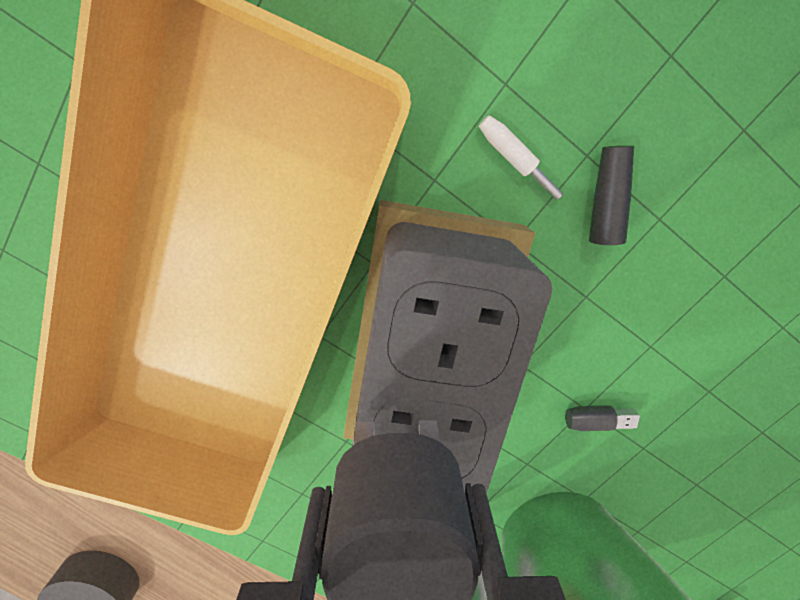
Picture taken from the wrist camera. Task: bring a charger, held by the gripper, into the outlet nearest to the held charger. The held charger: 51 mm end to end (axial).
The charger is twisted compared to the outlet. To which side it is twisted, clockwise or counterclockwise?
Counterclockwise

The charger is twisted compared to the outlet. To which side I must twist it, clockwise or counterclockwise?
Clockwise

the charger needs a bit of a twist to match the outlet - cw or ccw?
cw

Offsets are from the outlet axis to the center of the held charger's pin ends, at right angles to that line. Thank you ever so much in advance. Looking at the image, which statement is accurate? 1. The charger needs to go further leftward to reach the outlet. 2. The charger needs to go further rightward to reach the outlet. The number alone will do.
2

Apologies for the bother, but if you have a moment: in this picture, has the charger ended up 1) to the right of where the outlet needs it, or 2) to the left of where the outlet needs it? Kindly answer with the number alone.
2

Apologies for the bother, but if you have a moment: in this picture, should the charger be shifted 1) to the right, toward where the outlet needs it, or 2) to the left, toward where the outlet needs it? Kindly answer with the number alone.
1

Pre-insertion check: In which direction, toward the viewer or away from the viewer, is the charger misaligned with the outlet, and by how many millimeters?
Toward the viewer, 3 mm

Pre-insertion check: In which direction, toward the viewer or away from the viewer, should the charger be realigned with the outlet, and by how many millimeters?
Away from the viewer, 3 mm

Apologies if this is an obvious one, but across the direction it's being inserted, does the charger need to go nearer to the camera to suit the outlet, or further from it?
further
